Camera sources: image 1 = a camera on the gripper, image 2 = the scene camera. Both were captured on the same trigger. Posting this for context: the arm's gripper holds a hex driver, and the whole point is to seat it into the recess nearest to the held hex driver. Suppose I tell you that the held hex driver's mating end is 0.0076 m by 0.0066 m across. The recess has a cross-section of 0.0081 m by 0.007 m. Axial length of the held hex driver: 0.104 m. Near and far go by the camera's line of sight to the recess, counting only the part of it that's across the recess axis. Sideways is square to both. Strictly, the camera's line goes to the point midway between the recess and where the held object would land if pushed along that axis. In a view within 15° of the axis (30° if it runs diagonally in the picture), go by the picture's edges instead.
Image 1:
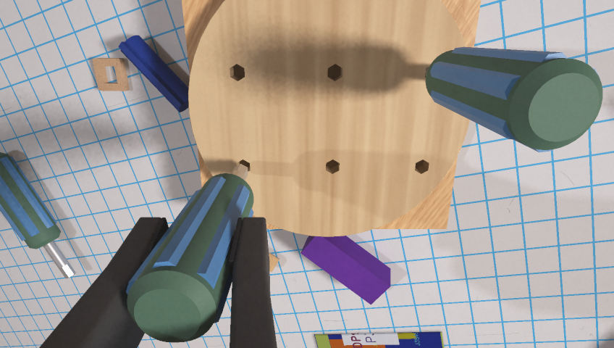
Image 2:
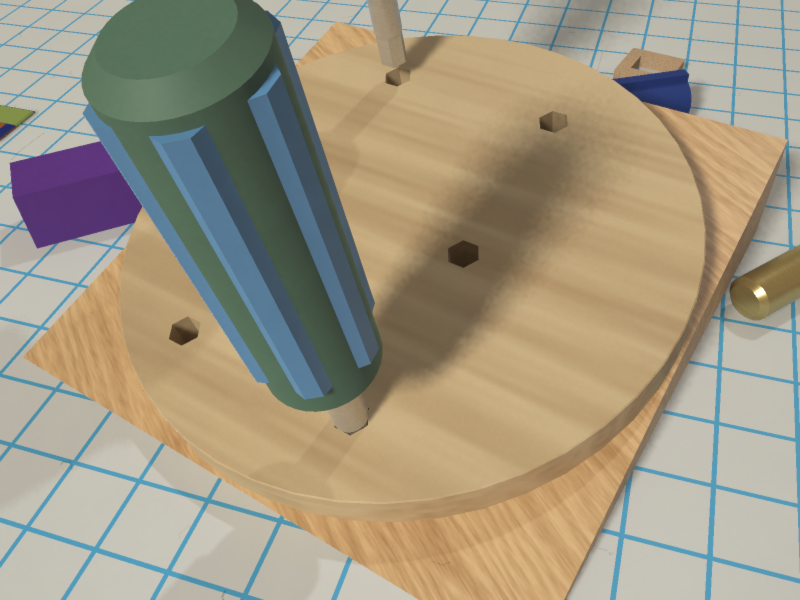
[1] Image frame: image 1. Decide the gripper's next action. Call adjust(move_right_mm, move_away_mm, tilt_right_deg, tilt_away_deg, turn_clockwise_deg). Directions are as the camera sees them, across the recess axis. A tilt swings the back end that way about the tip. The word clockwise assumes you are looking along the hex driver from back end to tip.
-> adjust(0.0, 0.0, 0, 0, 0)
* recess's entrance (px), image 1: [243, 166]
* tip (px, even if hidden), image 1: [241, 170]
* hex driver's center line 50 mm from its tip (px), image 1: [218, 215]
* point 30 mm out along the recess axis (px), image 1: [232, 188]
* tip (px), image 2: [394, 60]
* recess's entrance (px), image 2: [397, 76]
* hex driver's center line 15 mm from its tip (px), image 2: [384, 13]
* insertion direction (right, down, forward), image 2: [0.16, 0.56, 0.81]
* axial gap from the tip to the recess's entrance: 6 mm
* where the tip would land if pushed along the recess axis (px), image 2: [397, 76]
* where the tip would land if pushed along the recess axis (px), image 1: [243, 166]
